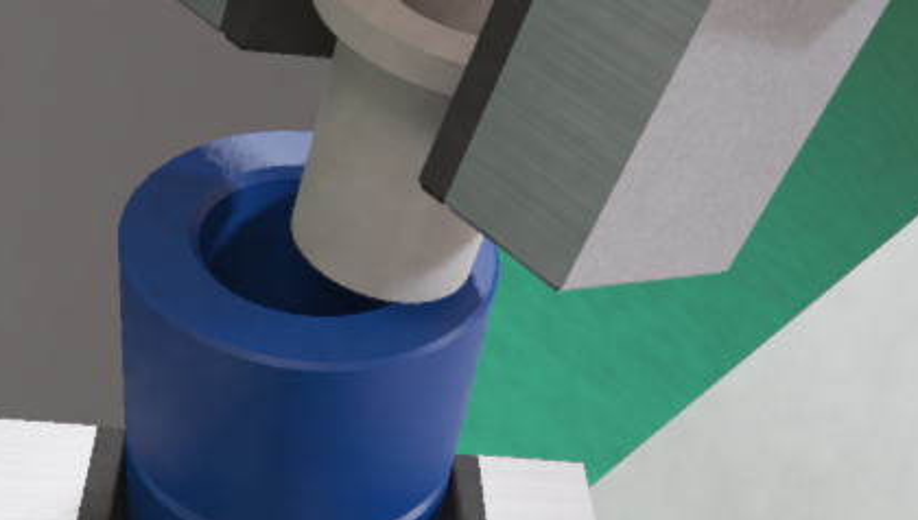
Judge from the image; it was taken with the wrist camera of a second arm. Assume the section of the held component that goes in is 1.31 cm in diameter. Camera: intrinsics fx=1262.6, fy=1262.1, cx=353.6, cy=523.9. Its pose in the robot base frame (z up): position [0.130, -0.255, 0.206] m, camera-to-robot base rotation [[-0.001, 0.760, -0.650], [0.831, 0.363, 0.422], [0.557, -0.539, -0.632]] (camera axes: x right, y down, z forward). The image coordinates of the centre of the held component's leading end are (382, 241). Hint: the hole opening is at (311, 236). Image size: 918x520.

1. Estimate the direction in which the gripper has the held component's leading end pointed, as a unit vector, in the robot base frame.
[0.02, 0.34, -0.94]
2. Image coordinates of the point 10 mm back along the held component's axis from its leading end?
(422, 117)
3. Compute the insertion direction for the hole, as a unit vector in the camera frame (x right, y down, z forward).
[-0.11, 0.65, 0.76]
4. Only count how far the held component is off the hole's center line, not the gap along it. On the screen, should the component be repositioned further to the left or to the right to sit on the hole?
It should be repositioned further to the left.
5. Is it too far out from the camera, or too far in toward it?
Too far in toward the camera, 1.5 mm.
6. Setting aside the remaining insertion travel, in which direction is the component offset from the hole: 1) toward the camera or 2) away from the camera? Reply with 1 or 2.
1
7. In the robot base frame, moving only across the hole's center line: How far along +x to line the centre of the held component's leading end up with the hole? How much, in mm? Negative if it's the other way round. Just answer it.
-1.9
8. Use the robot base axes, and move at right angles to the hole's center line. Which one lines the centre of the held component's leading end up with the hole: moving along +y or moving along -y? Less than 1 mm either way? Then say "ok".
-y
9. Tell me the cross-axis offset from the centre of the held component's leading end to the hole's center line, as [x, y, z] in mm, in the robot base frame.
[-1.9, -4.3, -2.3]
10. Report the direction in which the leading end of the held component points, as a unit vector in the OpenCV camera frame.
[-0.24, 0.65, 0.72]
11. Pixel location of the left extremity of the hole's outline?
(199, 220)
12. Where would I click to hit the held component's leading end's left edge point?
(292, 218)
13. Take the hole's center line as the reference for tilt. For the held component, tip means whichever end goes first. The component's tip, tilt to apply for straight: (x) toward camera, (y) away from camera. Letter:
y
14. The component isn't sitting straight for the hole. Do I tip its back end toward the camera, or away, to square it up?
Toward
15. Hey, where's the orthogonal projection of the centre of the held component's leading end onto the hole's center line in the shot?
(313, 219)
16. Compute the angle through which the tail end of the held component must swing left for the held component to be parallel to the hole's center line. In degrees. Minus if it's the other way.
8
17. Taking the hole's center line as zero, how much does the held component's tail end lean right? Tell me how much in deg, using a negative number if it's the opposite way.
8
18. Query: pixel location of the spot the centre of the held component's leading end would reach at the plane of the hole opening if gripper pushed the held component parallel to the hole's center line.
(379, 258)
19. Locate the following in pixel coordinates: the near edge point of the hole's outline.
(300, 308)
